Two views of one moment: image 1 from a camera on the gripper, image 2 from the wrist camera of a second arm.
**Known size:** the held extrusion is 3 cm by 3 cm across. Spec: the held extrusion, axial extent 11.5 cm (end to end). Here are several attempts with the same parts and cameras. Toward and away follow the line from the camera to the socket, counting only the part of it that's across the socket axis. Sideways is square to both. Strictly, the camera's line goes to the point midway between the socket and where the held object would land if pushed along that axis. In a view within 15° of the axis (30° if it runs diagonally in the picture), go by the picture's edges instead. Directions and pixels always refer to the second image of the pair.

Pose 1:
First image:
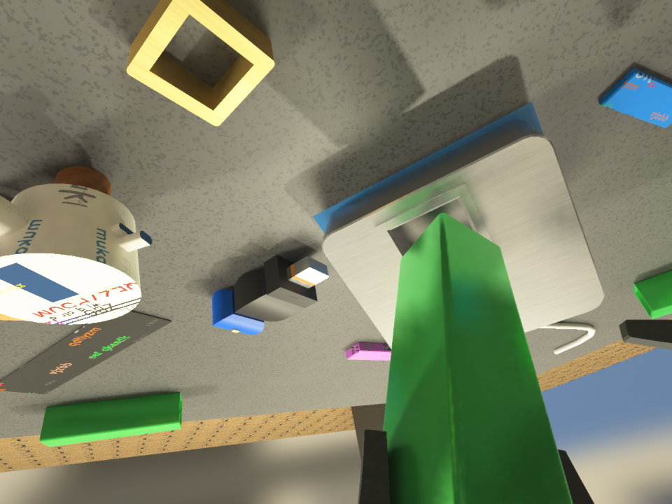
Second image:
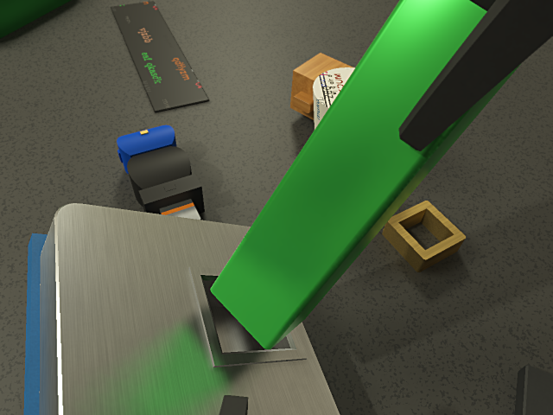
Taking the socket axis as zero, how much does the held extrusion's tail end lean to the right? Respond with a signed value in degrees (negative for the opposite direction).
-3
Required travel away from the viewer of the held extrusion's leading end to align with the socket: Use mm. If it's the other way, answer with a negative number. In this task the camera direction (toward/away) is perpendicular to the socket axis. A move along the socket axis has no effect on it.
+2.7
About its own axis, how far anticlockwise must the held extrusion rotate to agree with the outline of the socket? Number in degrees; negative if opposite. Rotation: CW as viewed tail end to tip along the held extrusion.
-29
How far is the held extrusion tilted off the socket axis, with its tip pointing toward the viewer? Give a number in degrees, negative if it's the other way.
+5
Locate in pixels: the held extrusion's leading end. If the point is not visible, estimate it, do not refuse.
[260, 303]

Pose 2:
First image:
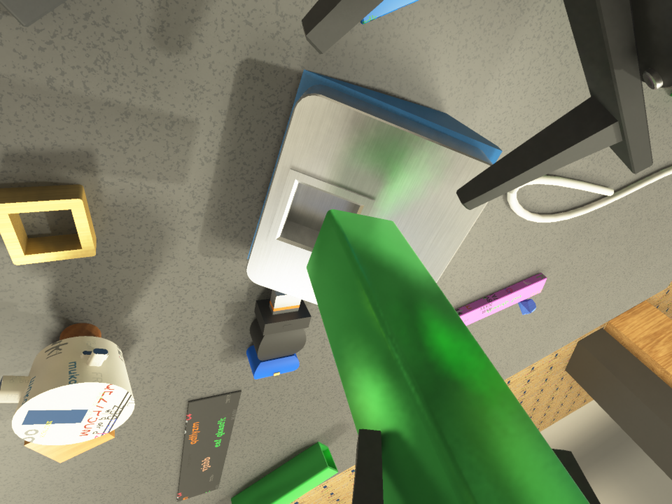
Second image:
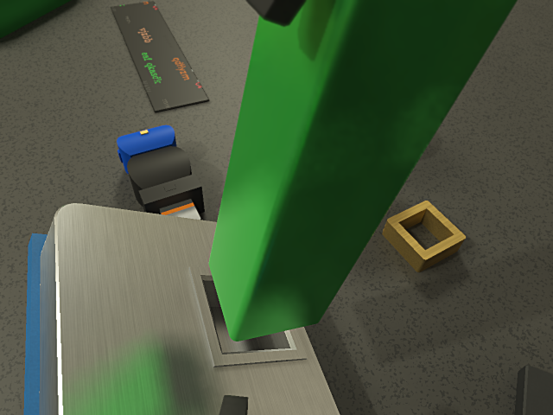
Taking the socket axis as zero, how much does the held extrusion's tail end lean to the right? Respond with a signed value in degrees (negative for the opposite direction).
-11
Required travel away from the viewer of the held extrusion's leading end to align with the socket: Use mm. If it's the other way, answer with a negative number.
+17.0
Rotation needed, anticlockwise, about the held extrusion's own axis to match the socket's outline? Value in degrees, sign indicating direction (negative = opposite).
-1
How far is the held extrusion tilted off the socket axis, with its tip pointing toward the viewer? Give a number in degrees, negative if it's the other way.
-16
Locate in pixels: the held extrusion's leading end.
[263, 290]
